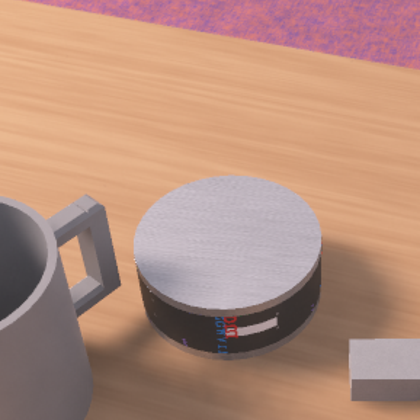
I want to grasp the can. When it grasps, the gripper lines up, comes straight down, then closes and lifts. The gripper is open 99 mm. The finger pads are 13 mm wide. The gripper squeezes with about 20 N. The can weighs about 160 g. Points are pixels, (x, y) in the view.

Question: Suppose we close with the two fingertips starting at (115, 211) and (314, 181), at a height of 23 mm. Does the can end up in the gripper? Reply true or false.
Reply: false
